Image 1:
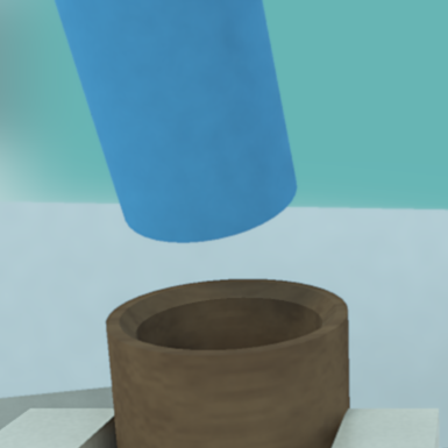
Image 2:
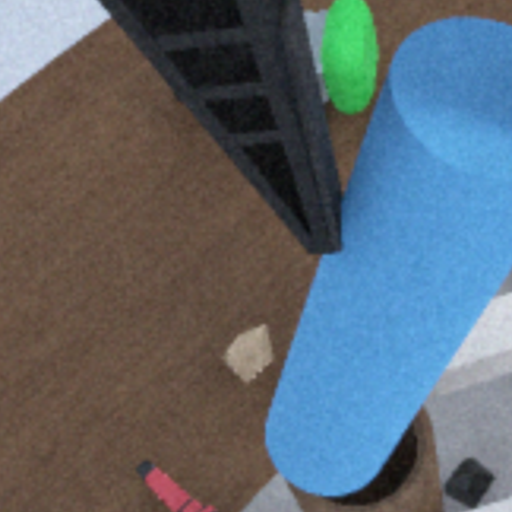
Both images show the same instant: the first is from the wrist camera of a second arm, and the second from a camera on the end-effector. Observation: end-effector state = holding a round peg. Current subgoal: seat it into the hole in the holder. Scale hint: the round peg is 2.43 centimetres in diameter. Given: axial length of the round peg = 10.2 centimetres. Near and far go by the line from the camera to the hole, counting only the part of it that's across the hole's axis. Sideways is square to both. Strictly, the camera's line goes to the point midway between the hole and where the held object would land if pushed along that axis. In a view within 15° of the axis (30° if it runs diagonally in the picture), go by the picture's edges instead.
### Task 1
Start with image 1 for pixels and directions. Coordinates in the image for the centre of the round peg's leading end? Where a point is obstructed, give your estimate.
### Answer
[211, 196]
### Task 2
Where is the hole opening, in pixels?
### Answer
[230, 312]
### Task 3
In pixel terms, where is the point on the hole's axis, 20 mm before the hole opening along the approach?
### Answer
[223, 173]
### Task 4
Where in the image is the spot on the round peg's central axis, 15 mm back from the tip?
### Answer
[187, 99]
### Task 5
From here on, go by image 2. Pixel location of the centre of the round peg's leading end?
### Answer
[326, 436]
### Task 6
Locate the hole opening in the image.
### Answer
[355, 444]
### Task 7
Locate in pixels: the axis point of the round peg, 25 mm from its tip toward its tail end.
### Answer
[352, 383]
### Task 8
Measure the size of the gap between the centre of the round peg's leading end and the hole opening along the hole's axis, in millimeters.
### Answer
16
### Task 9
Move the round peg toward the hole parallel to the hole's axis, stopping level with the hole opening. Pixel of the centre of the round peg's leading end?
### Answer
[337, 464]
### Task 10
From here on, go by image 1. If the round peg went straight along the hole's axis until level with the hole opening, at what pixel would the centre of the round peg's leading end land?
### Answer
[218, 301]
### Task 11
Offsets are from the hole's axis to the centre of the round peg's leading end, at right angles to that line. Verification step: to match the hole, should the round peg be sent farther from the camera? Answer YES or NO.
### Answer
NO
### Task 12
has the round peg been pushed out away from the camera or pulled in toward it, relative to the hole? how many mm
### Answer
pushed out away from the camera, 5 mm
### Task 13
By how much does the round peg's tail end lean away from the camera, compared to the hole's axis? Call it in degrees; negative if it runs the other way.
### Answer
-16
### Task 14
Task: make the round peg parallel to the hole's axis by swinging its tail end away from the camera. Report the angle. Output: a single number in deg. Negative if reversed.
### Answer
+16
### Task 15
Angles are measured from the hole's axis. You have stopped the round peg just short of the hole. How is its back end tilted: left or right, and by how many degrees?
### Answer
Left, 9°
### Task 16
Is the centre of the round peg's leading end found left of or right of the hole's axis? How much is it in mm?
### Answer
2 mm left
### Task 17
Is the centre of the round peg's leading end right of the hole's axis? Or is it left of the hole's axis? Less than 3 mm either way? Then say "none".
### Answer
none
